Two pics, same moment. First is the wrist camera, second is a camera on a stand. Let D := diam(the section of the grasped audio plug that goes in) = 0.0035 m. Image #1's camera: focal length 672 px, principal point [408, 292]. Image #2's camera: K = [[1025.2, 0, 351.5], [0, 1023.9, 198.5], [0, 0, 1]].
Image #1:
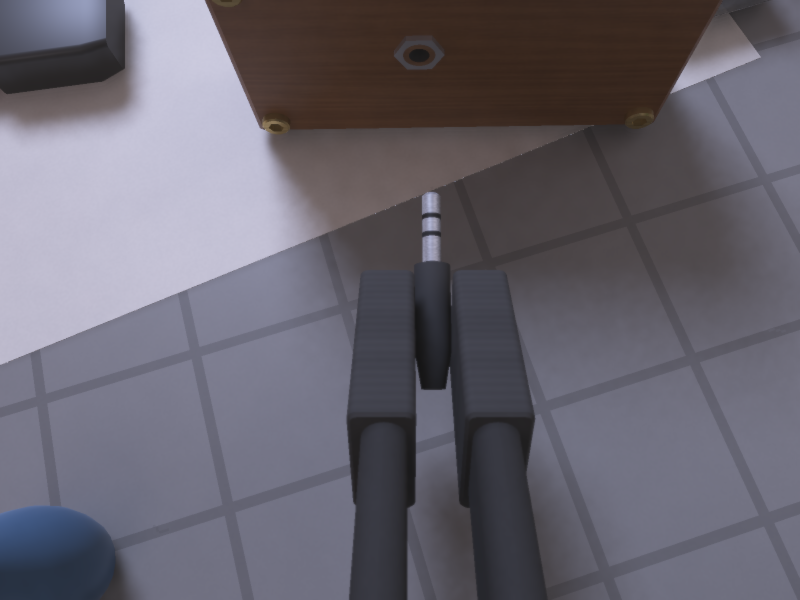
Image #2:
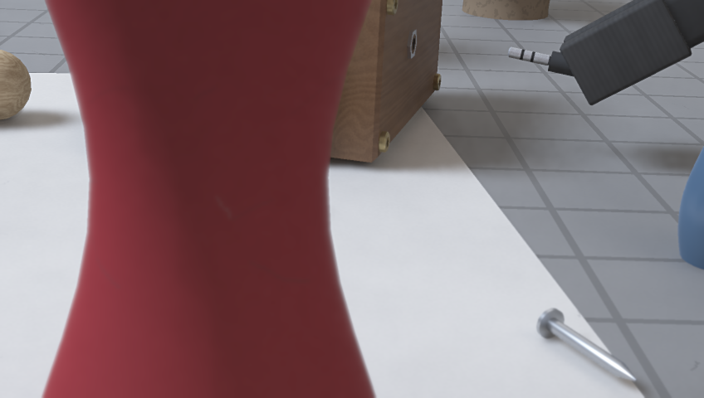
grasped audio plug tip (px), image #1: [431, 194]
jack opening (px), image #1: [419, 55]
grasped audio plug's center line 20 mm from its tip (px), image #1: [432, 297]
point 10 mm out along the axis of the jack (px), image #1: [419, 97]
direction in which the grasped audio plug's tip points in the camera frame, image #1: [0.00, -0.98, 0.20]
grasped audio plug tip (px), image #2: [508, 51]
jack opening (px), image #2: [413, 43]
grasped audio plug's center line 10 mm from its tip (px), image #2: [538, 58]
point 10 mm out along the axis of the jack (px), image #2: [442, 46]
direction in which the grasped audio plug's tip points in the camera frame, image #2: [-0.95, -0.24, 0.19]
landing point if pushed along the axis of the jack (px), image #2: [415, 42]
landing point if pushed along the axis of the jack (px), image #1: [429, 54]

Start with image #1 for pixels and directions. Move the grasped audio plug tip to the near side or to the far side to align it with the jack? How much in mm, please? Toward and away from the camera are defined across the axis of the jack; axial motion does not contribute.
0 mm

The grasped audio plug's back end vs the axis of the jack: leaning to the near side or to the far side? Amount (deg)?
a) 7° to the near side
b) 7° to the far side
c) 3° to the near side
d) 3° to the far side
b

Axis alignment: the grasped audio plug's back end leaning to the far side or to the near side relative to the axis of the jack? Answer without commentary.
far side

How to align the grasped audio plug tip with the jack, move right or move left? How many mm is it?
2 mm left

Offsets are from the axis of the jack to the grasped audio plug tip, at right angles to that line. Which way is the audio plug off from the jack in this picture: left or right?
right
